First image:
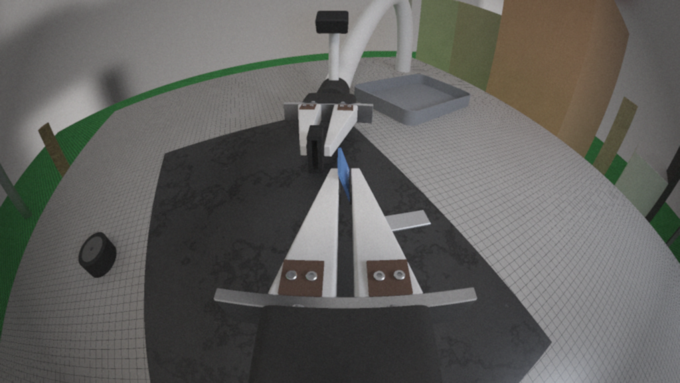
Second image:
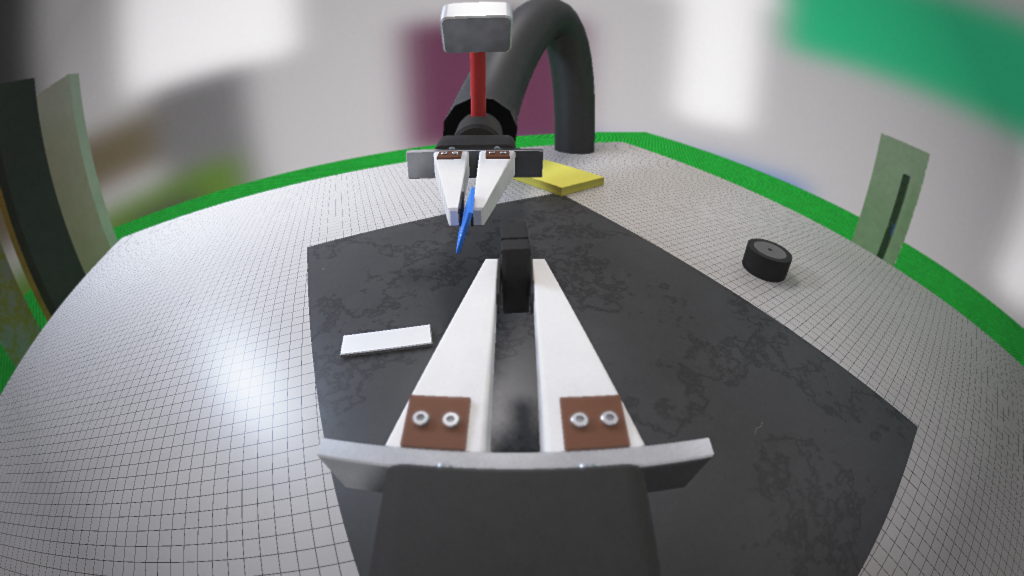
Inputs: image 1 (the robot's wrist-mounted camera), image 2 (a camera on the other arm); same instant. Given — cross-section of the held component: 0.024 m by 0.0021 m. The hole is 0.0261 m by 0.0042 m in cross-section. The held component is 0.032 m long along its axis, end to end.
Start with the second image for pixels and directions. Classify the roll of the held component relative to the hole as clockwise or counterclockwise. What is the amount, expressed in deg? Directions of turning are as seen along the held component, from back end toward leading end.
19 deg counterclockwise
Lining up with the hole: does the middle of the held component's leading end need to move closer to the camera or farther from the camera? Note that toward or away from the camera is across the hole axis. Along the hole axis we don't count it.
Farther
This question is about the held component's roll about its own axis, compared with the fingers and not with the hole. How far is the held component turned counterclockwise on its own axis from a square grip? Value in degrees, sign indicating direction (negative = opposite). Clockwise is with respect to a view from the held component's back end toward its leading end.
+18
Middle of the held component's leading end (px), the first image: [344, 161]
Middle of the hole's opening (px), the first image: [314, 155]
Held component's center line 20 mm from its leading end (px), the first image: [345, 177]
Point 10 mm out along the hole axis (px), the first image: [313, 162]
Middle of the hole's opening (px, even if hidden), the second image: [512, 253]
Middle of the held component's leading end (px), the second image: [464, 233]
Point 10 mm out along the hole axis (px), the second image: [511, 242]
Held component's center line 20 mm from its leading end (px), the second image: [466, 215]
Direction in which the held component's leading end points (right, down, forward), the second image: [0.06, 0.59, -0.80]
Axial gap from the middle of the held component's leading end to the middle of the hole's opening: 14.2 mm
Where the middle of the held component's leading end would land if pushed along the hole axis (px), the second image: [462, 249]
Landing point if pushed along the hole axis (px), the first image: [344, 152]
